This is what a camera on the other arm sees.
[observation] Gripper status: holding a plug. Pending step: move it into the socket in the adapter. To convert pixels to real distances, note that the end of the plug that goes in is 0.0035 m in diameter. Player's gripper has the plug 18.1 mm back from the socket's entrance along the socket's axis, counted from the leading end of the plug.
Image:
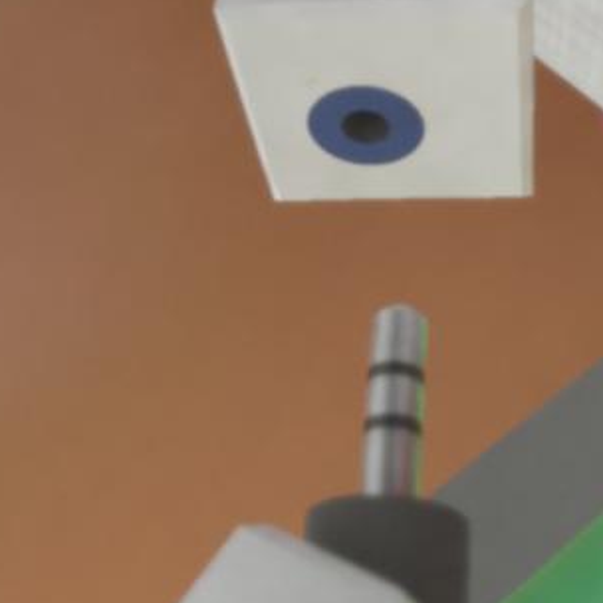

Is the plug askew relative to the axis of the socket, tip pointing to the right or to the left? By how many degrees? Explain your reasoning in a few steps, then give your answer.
Tip at (400, 315)
10 mm back along its center line: (391, 460)
If it were straight, that would be at (389, 459)
The difference has a component of 1.7 px to the right
At about 16.89 px/mm, that's 1.7 / 16.89 = 0.1 mm
Its rear end leans asin(0.1 / 10) = 1° that way, so its tip points to the left
Answer: left, 1°

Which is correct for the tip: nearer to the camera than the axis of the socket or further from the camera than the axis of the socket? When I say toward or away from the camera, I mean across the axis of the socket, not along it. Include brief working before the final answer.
Tip at (400, 315), socket at (365, 126)
Gap along the axis ≈ 18.1 mm
Pushed straight in, it lands at (419, 108)
Its miss has a component of 24.4 px nearer to the camera
Scale that way ≈ 9.05 px/mm
Offset = 24.4 / 9.05 = 2.7 mm
Answer: nearer

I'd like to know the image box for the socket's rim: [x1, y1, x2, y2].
[341, 109, 390, 143]

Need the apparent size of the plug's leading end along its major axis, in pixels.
38 px

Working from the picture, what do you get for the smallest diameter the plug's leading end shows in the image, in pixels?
20 px

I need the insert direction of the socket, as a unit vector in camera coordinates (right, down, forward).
[0.00, -0.88, 0.48]

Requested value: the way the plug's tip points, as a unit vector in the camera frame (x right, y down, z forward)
[-0.01, -0.89, 0.46]

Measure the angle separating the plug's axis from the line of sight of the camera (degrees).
59°
